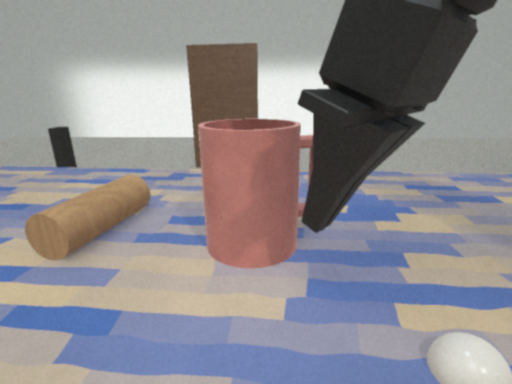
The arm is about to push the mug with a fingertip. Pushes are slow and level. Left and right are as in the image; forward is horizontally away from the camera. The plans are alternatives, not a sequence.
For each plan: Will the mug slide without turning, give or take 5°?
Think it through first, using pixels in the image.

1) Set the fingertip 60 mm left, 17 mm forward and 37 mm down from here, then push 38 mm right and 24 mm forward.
Center of mass: [258, 193]
Path: [216, 266] to [273, 247]
Looking along the push, its line passes 31 mm right of the center of mass.
Pushing on the right turns it counterclockwise.
Answer: No.

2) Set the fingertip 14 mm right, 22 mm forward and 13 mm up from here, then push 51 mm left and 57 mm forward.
Center of mass: [258, 193]
Path: [332, 189] to [250, 167]
Looking along the push, its line passes 1 mm right of the center of mass.
That leaves almost no lever to turn it.
Answer: Yes.
